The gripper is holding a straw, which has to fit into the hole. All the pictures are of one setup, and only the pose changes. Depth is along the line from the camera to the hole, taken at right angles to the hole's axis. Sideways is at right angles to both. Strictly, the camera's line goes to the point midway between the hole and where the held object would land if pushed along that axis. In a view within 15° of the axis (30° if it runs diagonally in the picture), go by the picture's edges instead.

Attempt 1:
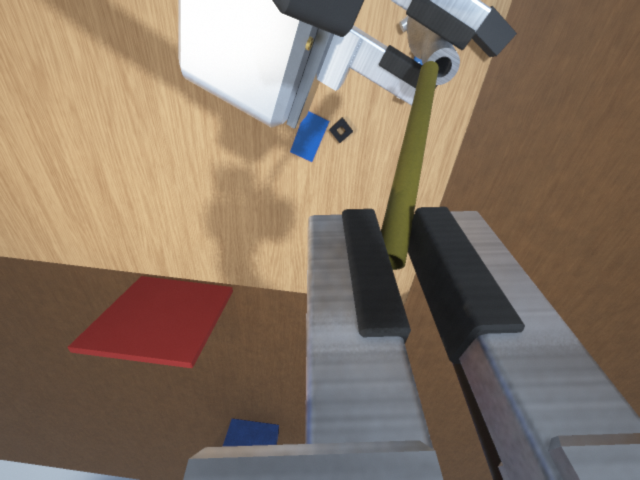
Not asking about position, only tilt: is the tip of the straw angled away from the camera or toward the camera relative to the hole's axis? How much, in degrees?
toward, 4.2 degrees

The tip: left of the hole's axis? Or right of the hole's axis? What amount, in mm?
left, 4 mm
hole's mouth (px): (441, 67)
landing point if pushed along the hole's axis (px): (427, 65)
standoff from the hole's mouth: 7 mm

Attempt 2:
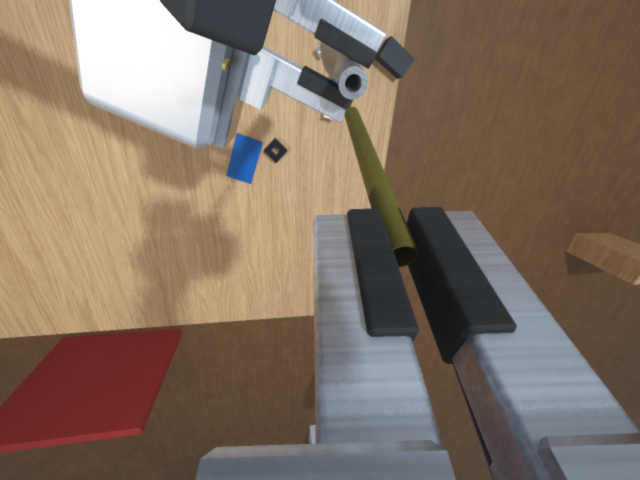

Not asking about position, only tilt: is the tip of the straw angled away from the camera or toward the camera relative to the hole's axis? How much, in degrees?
0.0 degrees

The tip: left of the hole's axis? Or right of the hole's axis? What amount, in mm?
left, 6 mm
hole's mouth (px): (353, 83)
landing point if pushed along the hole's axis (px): (350, 109)

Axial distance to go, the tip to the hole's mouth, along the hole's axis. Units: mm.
Hard to tell when looking along the axis: probably 0 to 13 mm. A side view would settle it.

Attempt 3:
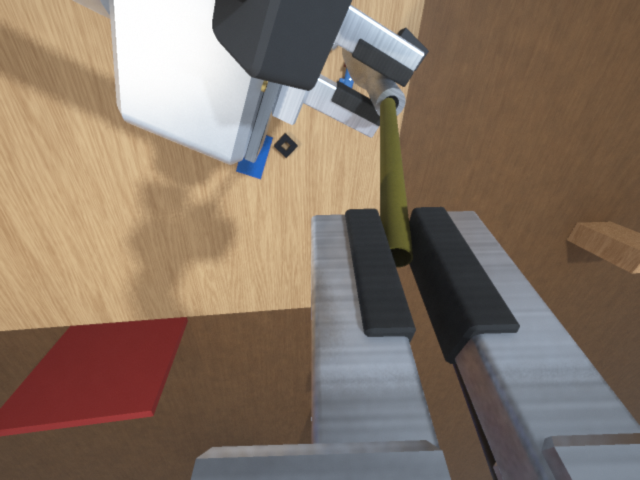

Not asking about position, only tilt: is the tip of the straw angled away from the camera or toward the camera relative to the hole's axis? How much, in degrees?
away, 7.0 degrees

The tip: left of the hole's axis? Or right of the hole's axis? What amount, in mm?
left, 1 mm
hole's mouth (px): (390, 104)
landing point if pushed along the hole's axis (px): (386, 103)
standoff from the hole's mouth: 2 mm

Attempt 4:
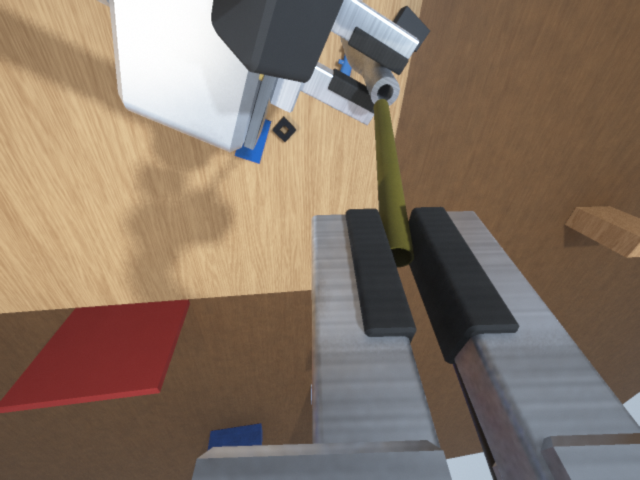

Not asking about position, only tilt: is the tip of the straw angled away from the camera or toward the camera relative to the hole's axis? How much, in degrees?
away, 8.3 degrees

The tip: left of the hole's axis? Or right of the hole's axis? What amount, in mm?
left, 4 mm
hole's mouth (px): (385, 92)
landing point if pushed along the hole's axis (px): (377, 98)
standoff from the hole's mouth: 9 mm

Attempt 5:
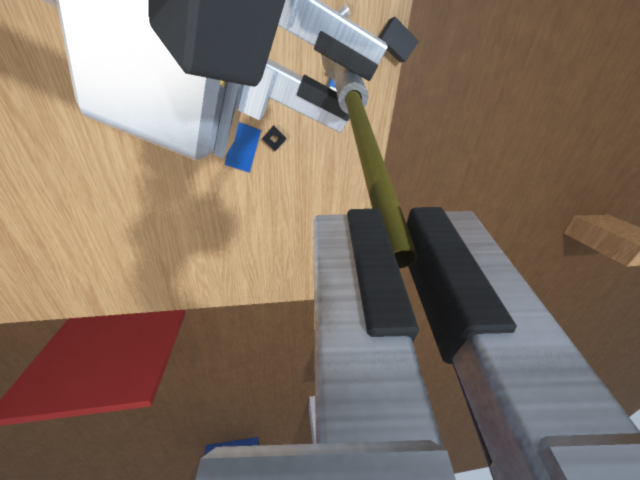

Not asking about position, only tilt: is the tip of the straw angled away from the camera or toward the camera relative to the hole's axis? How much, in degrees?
0.0 degrees

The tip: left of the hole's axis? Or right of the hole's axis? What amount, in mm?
0 mm
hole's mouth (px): (353, 99)
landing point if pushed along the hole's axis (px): (352, 98)
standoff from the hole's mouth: 0 mm

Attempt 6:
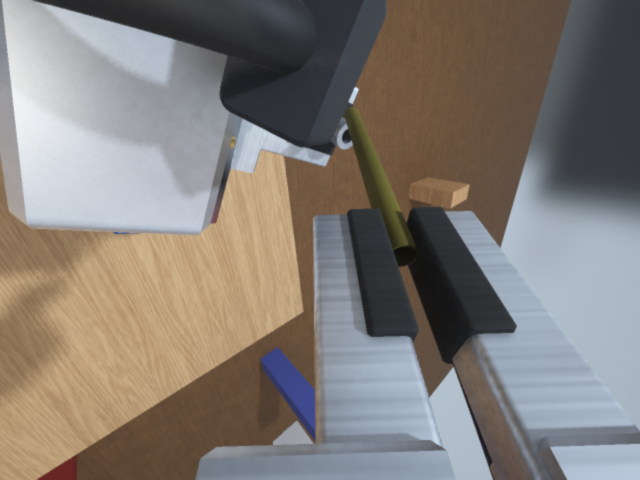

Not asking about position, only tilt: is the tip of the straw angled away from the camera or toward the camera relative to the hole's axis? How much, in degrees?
away, 28.8 degrees

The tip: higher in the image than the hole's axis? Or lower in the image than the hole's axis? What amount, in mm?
higher, 9 mm
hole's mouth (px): (347, 136)
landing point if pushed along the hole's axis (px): (349, 113)
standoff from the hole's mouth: 2 mm

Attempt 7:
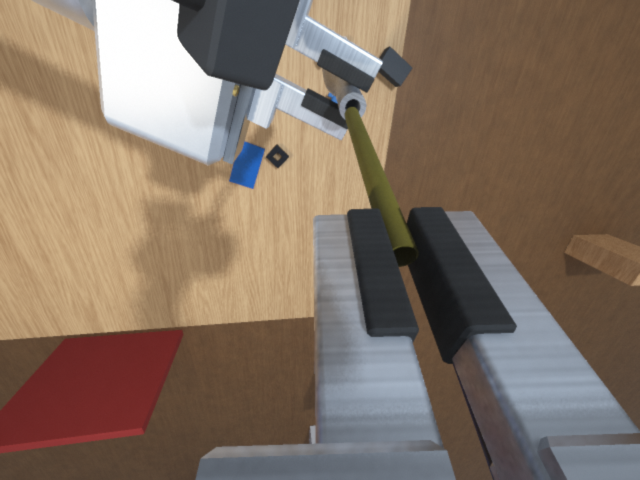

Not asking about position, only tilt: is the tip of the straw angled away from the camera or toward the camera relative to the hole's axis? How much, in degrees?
0.0 degrees

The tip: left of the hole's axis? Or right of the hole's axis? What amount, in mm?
left, 2 mm
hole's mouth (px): (352, 107)
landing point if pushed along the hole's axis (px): (349, 107)
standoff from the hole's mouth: 10 mm

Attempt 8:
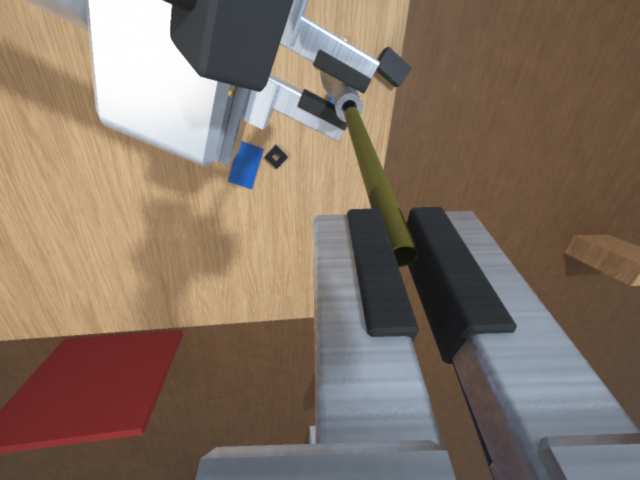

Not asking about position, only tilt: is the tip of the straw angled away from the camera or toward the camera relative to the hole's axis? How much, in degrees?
0.0 degrees

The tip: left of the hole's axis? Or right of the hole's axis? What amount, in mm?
0 mm
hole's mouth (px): (349, 108)
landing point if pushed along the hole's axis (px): (349, 108)
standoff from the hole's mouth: 9 mm
